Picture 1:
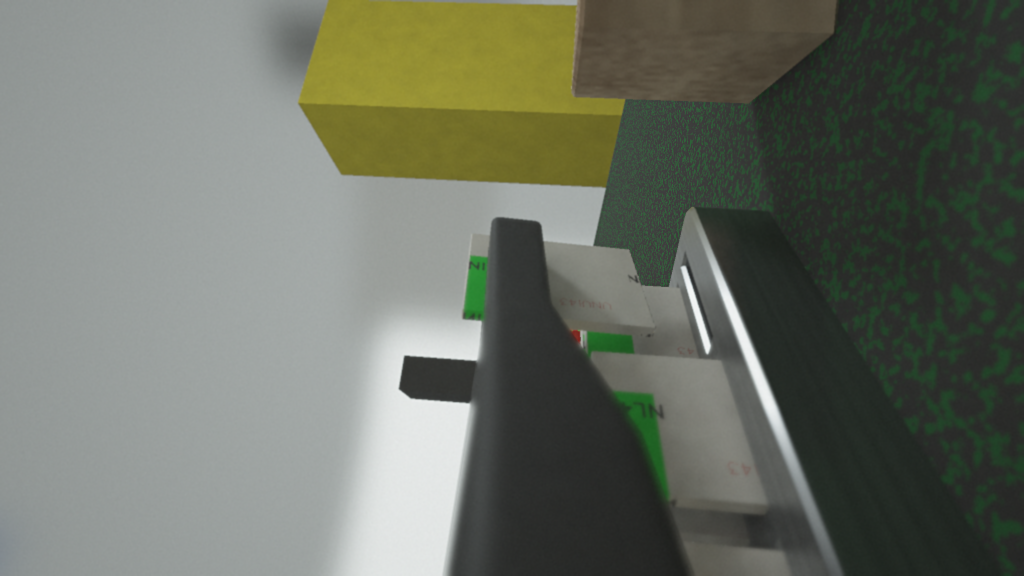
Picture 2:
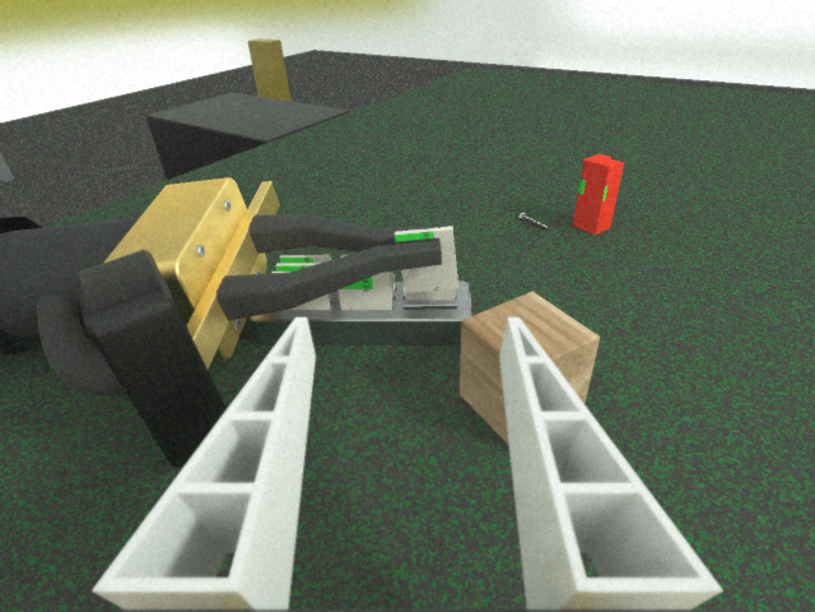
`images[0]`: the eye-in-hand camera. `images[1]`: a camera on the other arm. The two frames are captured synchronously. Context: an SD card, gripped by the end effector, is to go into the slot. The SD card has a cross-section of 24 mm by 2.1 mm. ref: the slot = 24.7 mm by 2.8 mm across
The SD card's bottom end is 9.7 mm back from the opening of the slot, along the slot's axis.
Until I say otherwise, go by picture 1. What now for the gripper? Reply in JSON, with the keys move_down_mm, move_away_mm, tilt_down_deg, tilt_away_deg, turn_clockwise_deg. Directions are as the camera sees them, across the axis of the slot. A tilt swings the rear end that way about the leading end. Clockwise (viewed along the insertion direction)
{"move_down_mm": 0.8, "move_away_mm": -0.8, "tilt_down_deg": 2, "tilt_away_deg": 8, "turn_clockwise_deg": 0}
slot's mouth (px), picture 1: (695, 297)
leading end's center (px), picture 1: (640, 289)
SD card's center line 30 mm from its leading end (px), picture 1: (477, 273)
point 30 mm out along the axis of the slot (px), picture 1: (530, 286)
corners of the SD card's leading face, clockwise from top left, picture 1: (629, 249), (656, 327), (652, 337), (627, 258)
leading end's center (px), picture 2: (432, 289)
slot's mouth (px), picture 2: (429, 306)
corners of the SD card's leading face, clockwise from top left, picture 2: (405, 290), (458, 285), (458, 288), (405, 293)
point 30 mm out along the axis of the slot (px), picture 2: (428, 249)
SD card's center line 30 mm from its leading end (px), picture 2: (424, 234)
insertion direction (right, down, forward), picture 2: [0.04, 0.82, 0.58]
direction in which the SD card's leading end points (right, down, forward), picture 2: [0.14, 0.74, 0.66]
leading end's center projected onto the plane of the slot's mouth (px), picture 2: (432, 307)
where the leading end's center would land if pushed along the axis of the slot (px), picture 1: (694, 292)
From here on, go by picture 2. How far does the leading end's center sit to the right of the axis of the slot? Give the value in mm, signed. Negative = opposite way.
1.1
